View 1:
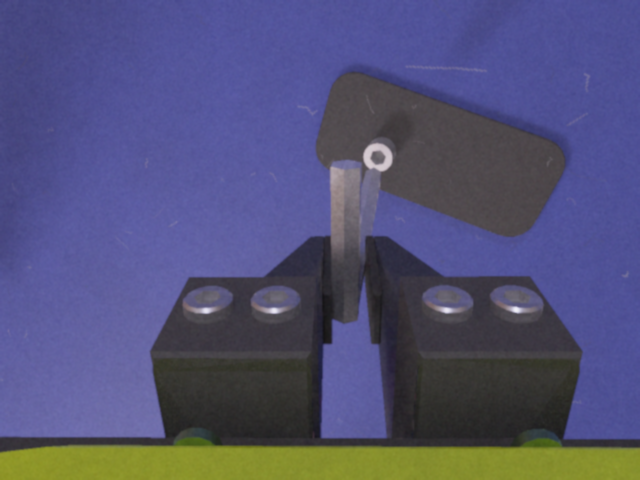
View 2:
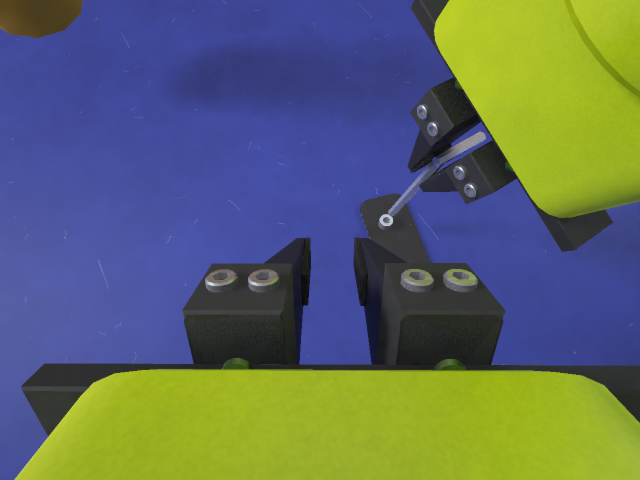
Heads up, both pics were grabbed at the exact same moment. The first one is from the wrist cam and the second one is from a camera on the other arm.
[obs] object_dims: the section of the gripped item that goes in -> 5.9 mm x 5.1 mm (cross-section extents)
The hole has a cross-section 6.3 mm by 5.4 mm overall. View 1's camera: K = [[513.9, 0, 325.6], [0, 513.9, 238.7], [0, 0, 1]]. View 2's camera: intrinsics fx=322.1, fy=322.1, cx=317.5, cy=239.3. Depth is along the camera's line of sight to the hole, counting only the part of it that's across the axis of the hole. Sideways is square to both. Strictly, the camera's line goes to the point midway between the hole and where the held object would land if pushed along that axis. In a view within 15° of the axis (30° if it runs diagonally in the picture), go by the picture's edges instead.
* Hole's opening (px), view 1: (377,157)
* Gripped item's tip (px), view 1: (373,175)
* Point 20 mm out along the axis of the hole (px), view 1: (365,177)
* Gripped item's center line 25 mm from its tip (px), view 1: (367,201)
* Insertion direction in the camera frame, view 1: [0.29, -0.46, 0.84]
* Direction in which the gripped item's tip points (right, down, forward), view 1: [0.15, -0.42, 0.89]
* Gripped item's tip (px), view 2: (391,213)
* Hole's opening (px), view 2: (386,220)
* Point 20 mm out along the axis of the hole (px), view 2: (391,209)
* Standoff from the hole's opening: 16.7 mm
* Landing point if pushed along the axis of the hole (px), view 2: (387,222)
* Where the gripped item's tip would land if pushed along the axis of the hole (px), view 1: (383,159)

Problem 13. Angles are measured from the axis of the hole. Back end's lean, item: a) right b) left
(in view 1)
a

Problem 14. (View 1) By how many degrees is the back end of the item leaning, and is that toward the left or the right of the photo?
6°, toward the right.

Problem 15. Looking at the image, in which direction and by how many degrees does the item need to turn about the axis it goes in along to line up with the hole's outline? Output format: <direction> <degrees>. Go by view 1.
clockwise 17

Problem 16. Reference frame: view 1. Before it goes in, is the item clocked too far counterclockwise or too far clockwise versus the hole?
counterclockwise

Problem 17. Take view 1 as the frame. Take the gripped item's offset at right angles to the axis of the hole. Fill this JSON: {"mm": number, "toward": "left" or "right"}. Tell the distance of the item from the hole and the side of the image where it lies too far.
{"mm": 1.9, "toward": "right"}

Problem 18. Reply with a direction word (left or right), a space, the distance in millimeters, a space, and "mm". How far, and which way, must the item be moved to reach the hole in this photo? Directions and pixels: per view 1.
left 1.9 mm

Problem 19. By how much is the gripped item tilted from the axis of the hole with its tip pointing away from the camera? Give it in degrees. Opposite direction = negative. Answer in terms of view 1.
6

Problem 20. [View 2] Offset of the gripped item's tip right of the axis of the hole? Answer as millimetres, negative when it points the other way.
1.5

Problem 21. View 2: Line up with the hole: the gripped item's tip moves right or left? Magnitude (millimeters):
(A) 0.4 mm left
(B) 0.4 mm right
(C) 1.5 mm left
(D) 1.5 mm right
C
